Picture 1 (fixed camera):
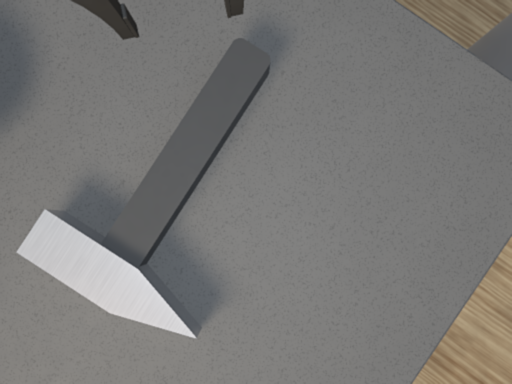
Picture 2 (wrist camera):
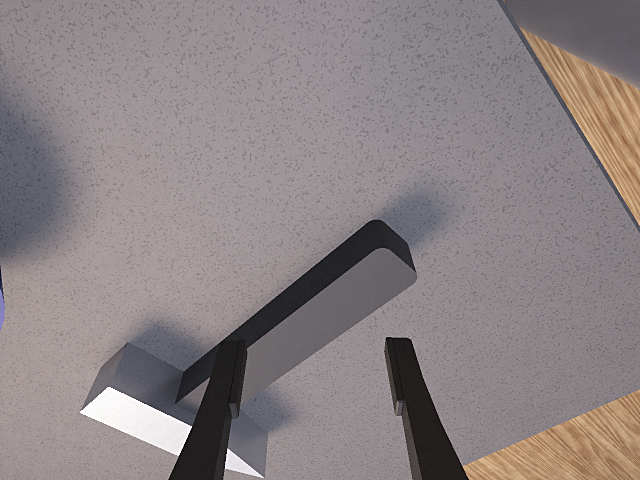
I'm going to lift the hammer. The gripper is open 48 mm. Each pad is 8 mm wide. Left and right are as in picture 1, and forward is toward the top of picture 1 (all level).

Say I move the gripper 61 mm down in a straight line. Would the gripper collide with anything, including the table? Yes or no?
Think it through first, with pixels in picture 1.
Path of the gripper's tip: (182, 21) to (195, 58)
Height above the table: 74 mm to 13 mm
After 52 mm, a finger hits the hammer at (234, 50).
Answer: Yes
